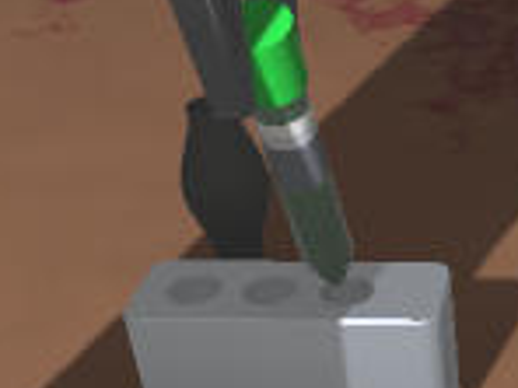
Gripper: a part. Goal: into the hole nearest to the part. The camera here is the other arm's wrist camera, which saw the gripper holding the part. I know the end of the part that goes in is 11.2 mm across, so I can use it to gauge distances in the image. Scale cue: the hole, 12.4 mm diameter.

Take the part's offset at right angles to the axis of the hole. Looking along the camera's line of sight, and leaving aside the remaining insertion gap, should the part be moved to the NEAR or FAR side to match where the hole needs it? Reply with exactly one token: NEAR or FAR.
NEAR
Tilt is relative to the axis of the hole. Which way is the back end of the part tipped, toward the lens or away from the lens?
Toward the lens
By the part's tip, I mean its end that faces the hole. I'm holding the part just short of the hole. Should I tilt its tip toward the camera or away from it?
Toward the camera.
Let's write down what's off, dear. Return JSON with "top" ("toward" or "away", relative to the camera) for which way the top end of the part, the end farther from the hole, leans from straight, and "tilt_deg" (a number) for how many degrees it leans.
{"top": "toward", "tilt_deg": 20.9}
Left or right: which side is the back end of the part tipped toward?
Left
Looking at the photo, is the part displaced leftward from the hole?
Yes
